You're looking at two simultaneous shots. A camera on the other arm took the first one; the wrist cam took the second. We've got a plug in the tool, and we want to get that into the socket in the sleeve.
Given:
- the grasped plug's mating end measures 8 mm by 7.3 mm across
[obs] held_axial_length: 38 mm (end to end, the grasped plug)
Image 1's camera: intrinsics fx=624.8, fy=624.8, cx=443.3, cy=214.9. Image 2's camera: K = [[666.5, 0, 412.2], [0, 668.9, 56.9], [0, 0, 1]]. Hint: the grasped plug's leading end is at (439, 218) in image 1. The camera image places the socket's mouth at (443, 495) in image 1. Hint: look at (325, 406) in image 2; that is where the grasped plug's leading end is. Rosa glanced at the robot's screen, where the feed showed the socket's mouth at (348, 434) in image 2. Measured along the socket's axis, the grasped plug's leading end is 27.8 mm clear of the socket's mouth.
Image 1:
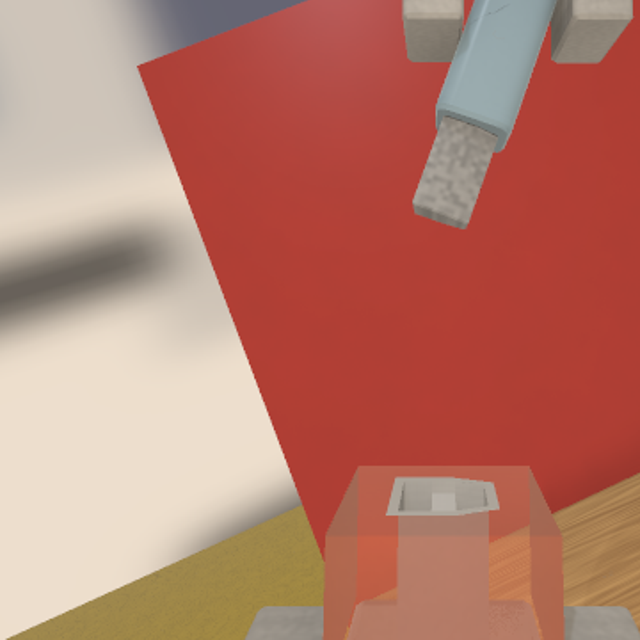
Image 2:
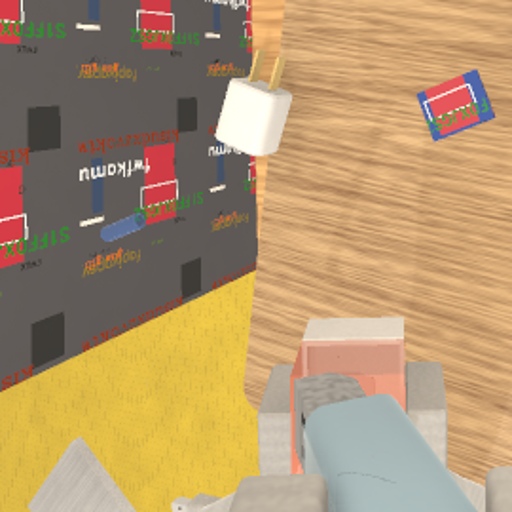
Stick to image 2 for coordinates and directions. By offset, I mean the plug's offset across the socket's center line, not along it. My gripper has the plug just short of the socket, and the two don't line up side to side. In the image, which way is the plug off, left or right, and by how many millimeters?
Left, 3.7 mm
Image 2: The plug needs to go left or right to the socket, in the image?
Right
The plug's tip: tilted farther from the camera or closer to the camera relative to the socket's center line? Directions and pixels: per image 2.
Farther
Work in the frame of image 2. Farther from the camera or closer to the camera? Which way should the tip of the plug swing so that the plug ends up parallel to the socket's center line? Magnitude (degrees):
Closer, 5 degrees
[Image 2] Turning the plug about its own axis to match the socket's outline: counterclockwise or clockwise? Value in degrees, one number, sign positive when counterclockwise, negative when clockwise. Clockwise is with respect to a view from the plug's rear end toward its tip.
-1
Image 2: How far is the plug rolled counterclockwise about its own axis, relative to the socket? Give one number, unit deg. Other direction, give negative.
1
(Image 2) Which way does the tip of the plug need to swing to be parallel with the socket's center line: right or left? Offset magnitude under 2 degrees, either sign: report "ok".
Right
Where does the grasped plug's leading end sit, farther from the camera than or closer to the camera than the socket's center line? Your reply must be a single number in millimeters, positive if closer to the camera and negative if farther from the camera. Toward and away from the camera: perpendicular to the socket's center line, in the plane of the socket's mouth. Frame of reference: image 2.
18.8
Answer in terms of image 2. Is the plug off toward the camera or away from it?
toward
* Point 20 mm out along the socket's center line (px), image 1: (443, 276)
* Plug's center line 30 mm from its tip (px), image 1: (513, 9)
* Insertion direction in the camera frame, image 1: [0.00, 0.99, -0.11]
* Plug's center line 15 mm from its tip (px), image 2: (360, 478)
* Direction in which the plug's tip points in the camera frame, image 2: [-0.35, 0.03, 0.94]
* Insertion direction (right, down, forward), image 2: [-0.02, -0.01, 1.00]
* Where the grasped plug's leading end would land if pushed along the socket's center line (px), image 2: (343, 314)
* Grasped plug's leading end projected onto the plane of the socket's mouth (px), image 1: (439, 443)
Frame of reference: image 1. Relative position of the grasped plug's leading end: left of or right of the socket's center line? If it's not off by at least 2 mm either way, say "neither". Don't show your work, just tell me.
neither
